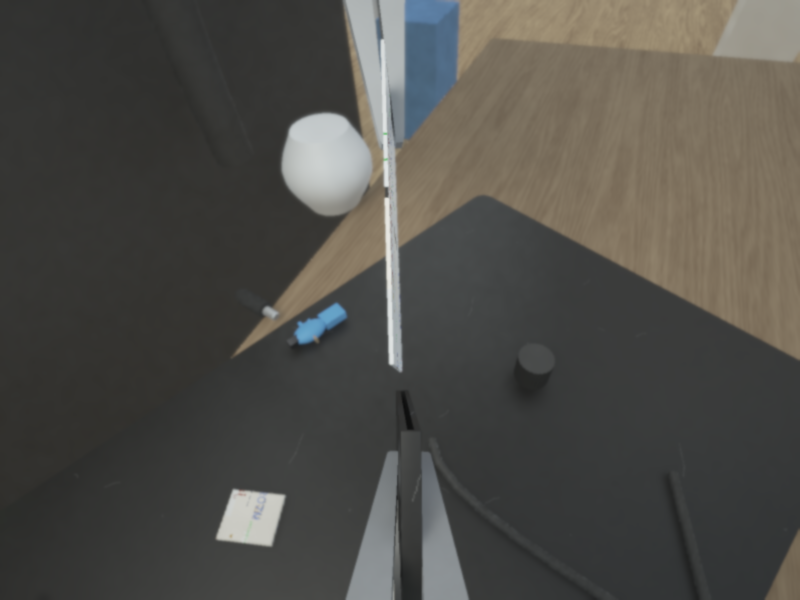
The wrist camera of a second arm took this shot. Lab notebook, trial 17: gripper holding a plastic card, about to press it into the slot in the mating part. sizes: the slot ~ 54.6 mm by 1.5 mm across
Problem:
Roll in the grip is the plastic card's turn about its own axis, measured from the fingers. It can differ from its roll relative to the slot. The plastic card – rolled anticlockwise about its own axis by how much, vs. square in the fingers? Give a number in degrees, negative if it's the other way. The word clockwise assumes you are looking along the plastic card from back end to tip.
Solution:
-5
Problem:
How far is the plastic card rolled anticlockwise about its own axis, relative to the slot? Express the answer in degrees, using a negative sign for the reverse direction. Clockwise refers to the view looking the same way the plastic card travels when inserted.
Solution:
-4
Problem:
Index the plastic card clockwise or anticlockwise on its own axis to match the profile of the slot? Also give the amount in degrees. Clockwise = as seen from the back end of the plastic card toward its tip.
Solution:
Anticlockwise, 4°
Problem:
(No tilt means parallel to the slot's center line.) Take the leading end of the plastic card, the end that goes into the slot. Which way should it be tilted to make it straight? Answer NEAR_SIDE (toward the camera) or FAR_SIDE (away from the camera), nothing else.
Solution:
FAR_SIDE
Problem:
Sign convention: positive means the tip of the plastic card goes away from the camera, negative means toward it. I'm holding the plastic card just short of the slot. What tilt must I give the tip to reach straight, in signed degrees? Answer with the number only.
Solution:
8
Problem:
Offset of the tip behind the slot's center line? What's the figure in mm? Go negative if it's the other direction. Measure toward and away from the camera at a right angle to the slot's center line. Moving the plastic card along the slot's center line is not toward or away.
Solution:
7
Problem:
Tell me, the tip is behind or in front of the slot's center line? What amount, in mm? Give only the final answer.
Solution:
Behind, 7 mm
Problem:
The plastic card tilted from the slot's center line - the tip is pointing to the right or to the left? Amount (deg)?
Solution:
Right, 1°
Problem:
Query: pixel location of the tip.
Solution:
[397, 369]
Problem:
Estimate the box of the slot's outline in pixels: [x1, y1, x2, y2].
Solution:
[400, 391, 414, 429]
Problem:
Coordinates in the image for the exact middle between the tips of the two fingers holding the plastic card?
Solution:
[392, 146]
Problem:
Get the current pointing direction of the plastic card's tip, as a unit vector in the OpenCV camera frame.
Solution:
[0.03, 0.98, -0.20]
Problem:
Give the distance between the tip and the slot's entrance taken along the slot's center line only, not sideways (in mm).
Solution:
9 mm
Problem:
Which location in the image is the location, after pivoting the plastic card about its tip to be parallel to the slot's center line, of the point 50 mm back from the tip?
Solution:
[396, 199]
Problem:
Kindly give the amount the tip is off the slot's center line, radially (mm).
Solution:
7 mm
